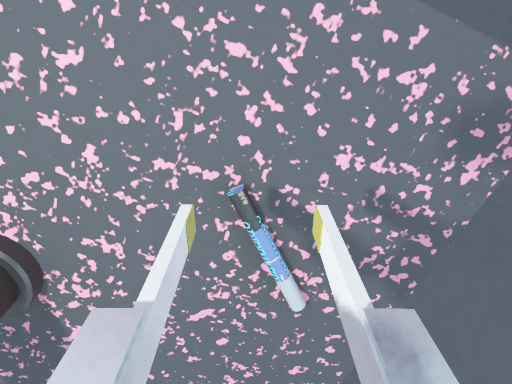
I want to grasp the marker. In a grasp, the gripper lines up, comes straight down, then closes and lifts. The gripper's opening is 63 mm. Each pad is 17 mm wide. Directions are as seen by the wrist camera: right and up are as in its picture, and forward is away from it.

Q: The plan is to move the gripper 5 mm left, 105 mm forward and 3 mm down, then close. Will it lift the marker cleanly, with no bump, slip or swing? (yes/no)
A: yes
